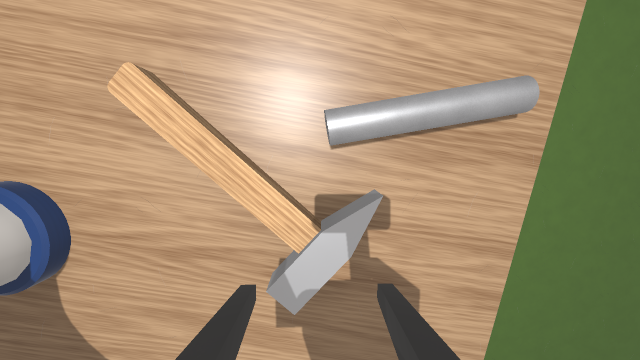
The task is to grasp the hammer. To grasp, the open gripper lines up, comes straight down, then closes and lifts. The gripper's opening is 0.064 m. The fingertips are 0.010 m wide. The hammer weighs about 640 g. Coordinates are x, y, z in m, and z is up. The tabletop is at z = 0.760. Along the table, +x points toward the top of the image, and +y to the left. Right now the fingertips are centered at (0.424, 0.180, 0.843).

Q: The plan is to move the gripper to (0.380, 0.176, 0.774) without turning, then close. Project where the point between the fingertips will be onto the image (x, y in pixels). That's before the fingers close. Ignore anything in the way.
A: (321, 292)

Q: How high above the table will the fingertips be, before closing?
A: 0.014 m

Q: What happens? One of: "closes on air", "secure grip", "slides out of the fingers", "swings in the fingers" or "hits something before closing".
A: hits something before closing

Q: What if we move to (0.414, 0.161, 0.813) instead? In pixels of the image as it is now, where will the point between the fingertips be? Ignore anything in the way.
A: (346, 278)

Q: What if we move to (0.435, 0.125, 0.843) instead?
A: (421, 270)
